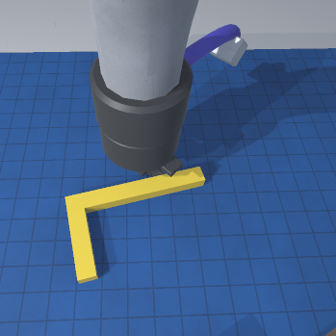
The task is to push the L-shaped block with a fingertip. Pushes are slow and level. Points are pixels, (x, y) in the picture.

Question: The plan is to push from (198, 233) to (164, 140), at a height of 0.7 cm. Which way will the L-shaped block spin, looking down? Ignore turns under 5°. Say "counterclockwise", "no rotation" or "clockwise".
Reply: counterclockwise
